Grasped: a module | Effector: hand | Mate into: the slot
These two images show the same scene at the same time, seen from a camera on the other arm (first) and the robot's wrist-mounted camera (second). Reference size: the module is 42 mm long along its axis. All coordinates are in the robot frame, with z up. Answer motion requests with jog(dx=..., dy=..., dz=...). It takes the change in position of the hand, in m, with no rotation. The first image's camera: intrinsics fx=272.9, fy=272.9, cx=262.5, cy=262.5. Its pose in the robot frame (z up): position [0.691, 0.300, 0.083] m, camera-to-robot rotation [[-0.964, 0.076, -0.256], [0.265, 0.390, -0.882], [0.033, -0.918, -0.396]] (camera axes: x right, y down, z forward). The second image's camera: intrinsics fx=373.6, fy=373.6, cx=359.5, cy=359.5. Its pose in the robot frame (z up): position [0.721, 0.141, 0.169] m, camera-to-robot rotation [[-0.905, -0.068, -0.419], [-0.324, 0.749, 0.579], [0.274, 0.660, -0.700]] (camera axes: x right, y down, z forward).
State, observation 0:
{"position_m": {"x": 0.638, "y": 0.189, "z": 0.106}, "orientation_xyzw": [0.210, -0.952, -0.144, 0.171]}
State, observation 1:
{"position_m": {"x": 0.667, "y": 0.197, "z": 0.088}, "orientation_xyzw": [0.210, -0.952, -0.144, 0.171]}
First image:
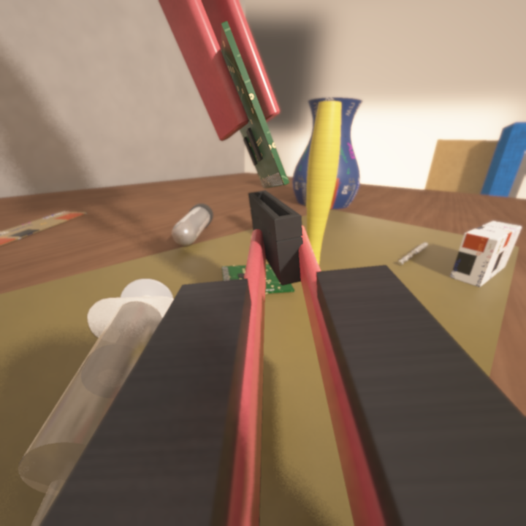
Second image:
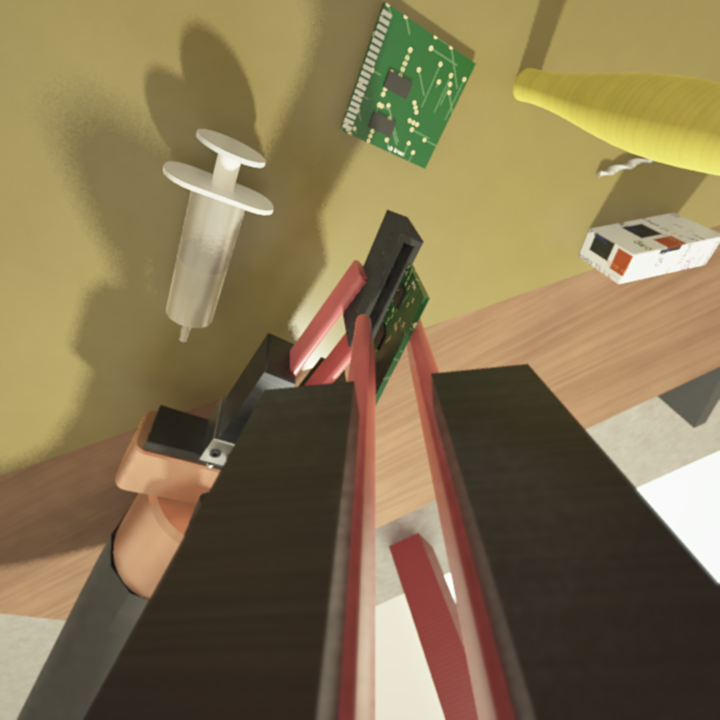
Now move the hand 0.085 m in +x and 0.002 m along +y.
jog(dx=0.085, dy=0.002, dz=0.000)
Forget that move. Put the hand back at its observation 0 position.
jog(dx=-0.029, dy=-0.008, dz=0.018)
